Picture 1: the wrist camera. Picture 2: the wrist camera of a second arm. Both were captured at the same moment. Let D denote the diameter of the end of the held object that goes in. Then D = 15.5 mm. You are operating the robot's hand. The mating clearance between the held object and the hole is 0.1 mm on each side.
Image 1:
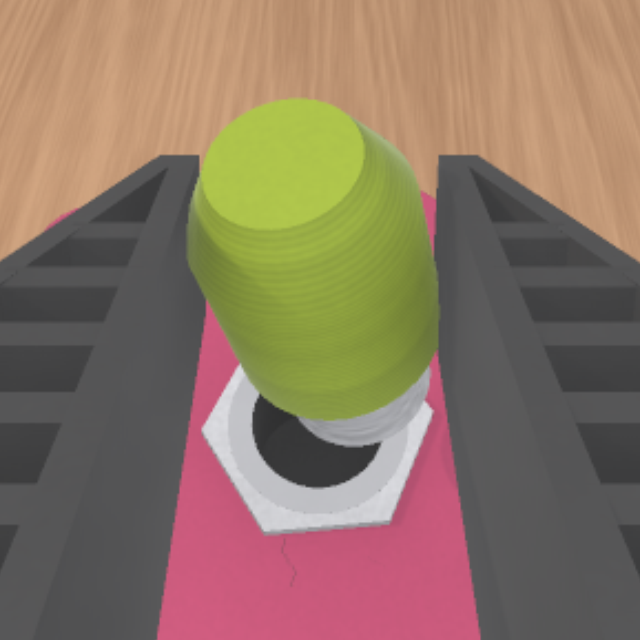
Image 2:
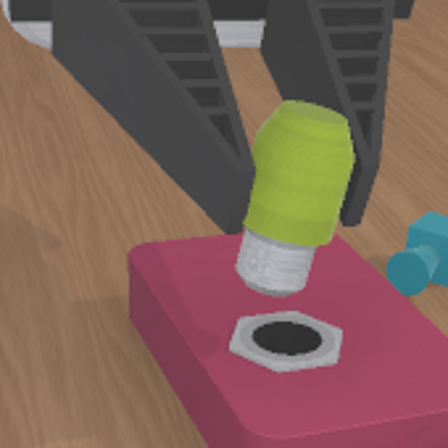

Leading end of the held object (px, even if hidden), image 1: (361, 384)
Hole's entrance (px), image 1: (318, 420)
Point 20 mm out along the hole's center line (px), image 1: (318, 331)
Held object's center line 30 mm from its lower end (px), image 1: (304, 221)
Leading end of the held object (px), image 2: (267, 285)
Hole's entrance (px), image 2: (287, 338)
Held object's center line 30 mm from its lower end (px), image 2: (303, 152)
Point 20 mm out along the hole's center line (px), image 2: (293, 255)
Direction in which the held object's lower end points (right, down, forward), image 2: [-0.25, 0.85, 0.47]
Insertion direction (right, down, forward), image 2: [-0.06, 0.84, 0.54]
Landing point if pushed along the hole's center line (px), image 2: (264, 335)
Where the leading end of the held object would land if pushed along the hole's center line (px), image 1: (358, 436)
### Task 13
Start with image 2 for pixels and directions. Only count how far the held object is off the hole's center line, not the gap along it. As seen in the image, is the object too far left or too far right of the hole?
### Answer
Too far left
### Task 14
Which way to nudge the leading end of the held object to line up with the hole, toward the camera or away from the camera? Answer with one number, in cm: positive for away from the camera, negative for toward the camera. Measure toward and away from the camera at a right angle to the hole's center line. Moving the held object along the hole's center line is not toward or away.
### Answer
0.0
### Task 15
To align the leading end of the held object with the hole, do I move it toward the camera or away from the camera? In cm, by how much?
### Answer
0.0 cm
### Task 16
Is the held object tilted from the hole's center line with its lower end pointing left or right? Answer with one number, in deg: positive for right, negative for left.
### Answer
-11
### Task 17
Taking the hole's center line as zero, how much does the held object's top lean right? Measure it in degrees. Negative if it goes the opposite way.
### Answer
11
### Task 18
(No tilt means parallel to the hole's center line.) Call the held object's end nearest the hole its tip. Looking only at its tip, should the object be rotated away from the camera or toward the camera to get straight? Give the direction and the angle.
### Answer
Away from the camera, 4°
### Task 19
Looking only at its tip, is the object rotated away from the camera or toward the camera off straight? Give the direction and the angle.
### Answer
Toward the camera, 4°
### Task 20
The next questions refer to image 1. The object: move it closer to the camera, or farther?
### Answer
Farther
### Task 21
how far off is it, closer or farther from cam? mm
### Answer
closer, 2 mm
